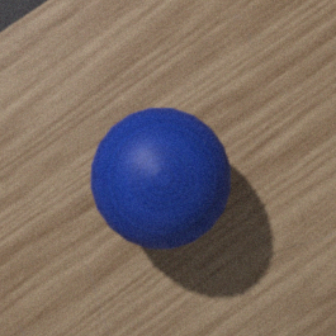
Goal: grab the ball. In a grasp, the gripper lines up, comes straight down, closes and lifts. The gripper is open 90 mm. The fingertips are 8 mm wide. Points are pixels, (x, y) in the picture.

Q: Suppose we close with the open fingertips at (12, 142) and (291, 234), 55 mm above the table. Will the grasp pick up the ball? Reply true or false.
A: false
